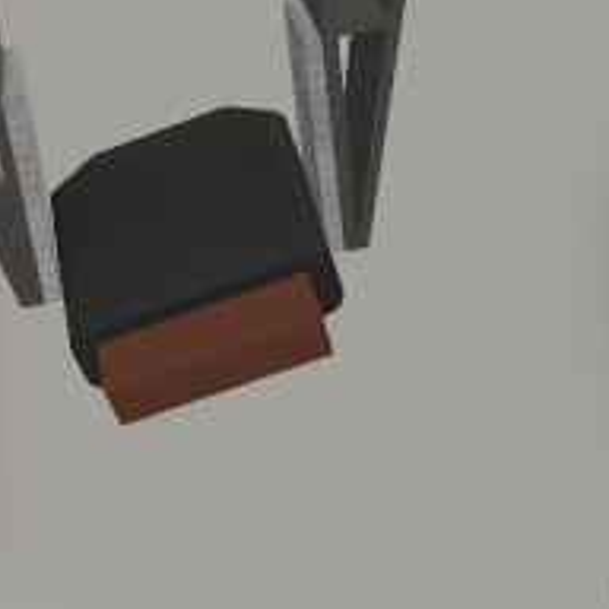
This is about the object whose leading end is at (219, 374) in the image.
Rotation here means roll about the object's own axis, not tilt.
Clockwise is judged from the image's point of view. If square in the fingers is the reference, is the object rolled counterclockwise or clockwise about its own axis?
counterclockwise

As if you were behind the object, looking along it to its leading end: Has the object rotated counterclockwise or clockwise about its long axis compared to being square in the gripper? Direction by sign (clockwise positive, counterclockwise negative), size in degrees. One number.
+11

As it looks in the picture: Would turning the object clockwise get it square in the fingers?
yes

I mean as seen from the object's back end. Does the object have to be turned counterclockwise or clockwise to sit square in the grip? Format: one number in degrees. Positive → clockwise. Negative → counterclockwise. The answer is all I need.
-11
